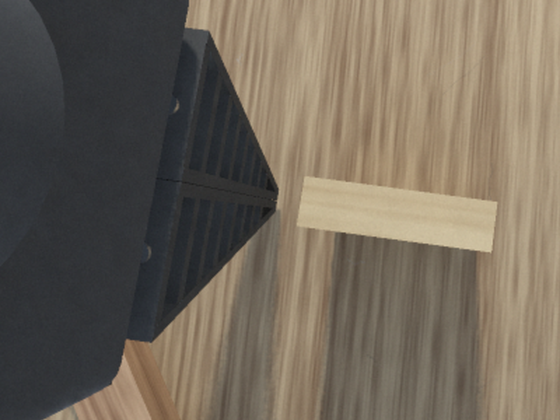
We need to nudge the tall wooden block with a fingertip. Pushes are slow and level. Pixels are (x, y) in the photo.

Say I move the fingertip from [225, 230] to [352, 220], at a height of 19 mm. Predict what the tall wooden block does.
It slides along with almost no turn.
